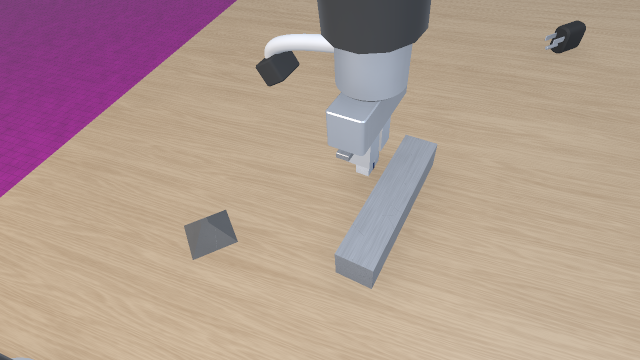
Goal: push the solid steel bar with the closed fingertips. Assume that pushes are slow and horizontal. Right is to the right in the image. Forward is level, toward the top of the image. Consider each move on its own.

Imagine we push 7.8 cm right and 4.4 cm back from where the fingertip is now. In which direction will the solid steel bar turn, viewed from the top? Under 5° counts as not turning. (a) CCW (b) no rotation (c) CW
c

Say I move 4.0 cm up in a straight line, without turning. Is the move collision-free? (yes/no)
yes

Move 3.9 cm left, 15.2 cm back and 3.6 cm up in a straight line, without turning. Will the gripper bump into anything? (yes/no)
yes
